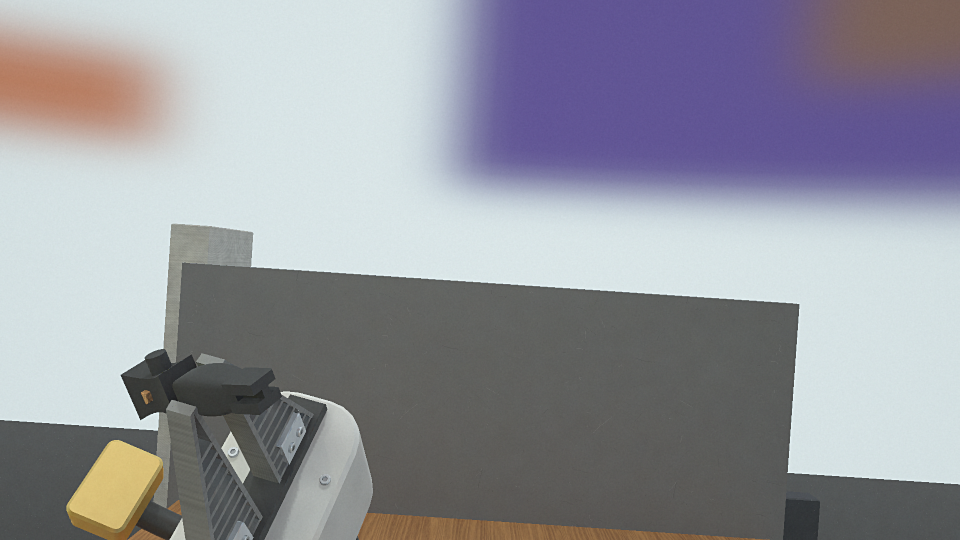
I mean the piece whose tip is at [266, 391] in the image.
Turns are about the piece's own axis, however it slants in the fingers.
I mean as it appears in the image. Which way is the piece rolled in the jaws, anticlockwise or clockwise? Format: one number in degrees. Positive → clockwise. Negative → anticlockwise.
25
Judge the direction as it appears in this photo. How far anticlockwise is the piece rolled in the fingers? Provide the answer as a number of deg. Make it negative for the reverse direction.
-25
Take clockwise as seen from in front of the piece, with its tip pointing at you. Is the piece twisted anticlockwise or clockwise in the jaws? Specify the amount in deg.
25 deg clockwise
